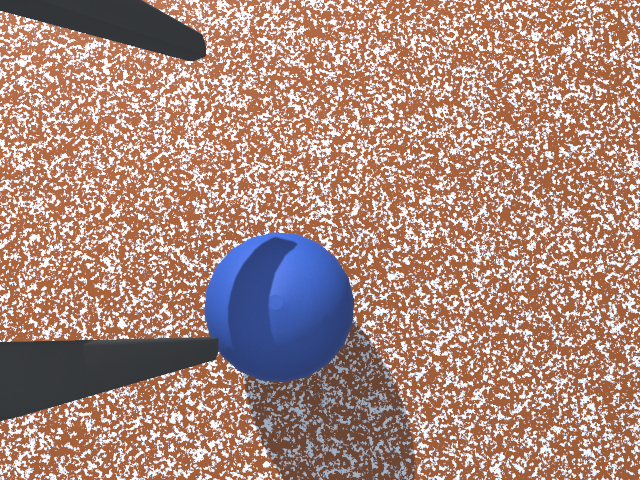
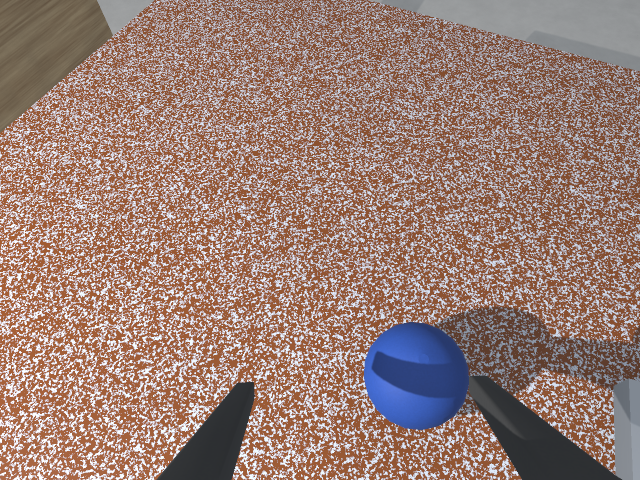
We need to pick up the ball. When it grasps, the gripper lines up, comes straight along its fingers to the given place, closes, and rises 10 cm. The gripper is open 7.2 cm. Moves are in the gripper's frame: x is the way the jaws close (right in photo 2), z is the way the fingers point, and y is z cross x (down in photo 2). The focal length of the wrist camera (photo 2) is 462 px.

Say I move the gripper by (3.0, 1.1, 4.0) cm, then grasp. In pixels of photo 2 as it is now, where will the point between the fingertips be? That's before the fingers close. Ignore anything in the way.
(426, 366)

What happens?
It's held firmly, and lifts cleanly.

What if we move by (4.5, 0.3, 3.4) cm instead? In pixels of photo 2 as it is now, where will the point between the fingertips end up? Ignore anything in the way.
(464, 351)

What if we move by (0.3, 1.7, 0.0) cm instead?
(371, 434)

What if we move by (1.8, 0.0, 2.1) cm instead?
(403, 360)
